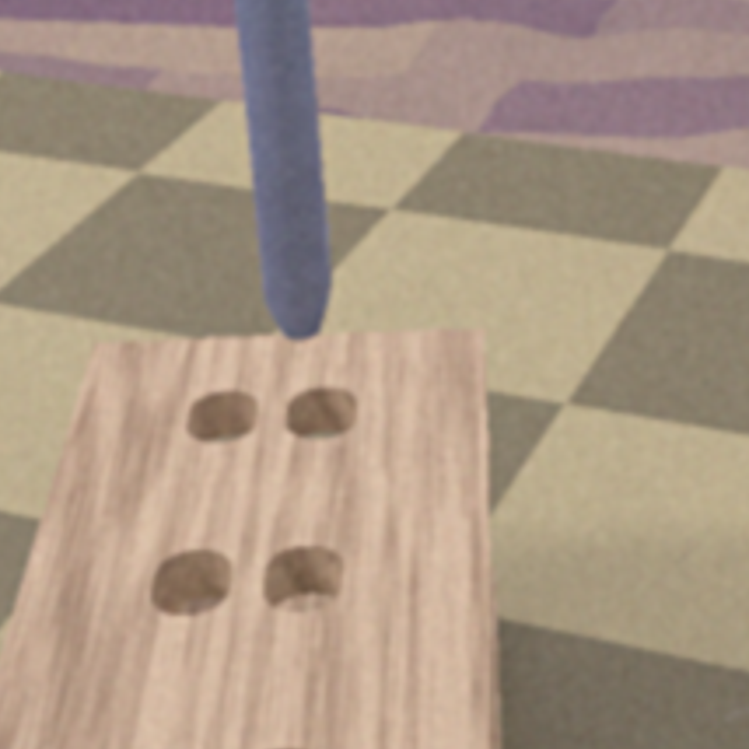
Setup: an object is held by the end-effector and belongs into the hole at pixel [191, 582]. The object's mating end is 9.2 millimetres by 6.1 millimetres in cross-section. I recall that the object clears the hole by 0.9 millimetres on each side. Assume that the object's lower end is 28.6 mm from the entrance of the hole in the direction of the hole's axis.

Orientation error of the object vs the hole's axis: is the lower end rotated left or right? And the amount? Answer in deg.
0°
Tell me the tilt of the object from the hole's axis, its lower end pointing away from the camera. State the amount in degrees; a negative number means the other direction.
0
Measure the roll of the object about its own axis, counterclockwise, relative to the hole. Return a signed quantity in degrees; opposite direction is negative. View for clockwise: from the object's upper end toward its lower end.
0
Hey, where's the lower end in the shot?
(302,325)
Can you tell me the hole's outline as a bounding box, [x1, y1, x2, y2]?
[149, 549, 233, 616]
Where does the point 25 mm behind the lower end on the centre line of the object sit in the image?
(279,80)
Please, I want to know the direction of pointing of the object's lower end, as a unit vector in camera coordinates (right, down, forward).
[0.04, 0.88, 0.48]
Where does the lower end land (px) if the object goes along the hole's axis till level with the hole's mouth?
(325,573)
